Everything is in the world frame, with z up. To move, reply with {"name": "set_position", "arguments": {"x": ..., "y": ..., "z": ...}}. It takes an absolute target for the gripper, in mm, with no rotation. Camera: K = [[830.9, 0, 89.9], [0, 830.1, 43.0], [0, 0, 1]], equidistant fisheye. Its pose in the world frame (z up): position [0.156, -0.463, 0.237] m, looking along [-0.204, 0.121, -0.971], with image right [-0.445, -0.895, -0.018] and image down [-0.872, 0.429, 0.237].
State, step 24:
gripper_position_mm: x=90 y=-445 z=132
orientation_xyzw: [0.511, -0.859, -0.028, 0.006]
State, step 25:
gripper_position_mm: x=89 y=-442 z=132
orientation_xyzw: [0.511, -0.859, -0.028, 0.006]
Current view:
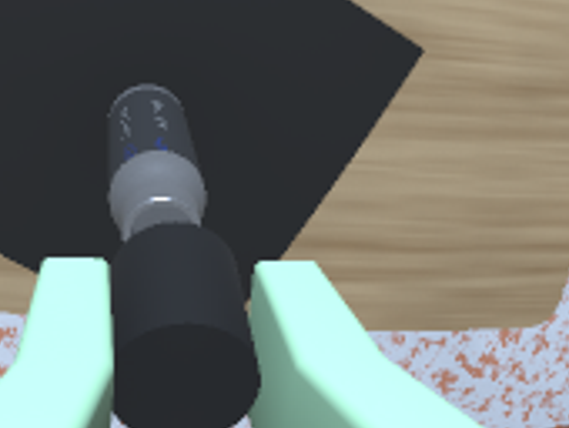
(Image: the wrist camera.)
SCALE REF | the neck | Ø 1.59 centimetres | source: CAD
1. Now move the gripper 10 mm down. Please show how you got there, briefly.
Now at x=89 y=-442 z=132
Move by x=0 y=0 z=-10
x: 89 + 0 = 89
y: -442 + 0 = -442
z: 132 - 10 = 122
=> {"name": "set_position", "arguments": {"x": 89, "y": -442, "z": 122}}
